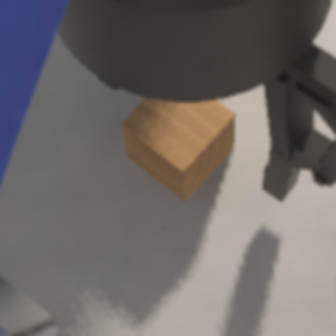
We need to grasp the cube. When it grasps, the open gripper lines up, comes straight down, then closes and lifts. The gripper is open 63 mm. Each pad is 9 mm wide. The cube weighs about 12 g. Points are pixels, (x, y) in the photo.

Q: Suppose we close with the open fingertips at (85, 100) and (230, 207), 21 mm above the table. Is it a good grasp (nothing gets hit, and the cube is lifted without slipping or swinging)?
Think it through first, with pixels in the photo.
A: Way in: clear.
The fingers overlap it by 6 mm from their tips.
Width at the pads: 26 mm
Once gripped, the pads press on it head-on.
Weight: about 12 g
Center of mass: (179, 136), 12 mm horizontally from the middle of where it's gripped
The pads can hold that.
Answer: Yes.
